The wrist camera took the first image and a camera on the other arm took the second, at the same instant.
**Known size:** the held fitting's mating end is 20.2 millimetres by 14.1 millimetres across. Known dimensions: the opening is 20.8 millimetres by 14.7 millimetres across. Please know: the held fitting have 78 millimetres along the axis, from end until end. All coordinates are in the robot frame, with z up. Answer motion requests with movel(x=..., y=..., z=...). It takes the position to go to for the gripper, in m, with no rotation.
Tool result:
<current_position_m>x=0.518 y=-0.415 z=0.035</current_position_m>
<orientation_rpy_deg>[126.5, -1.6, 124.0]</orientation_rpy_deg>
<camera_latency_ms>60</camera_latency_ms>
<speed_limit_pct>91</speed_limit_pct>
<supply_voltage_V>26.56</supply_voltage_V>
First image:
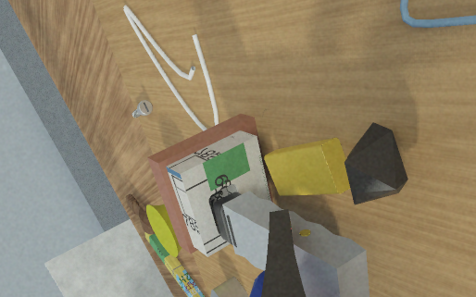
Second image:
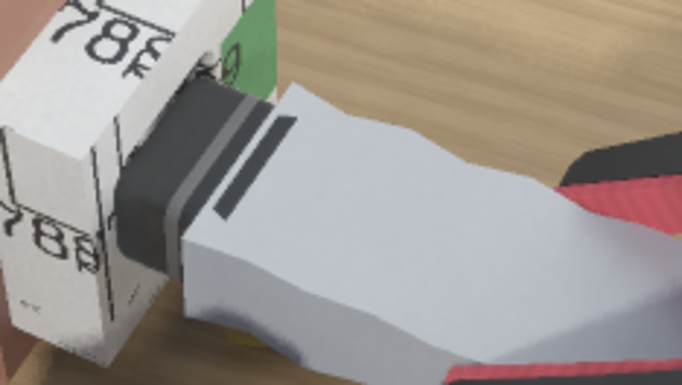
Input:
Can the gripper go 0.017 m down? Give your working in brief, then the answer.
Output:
Now at x=0.518 y=-0.415 z=0.035
Move by x=0.000 y=0.000 z=-0.017
x: 0.518 + 0.000 = 0.518
y: -0.415 + 0.000 = -0.415
z: 0.035 - 0.017 = 0.018
=> movel(x=0.518, y=-0.415, z=0.018)
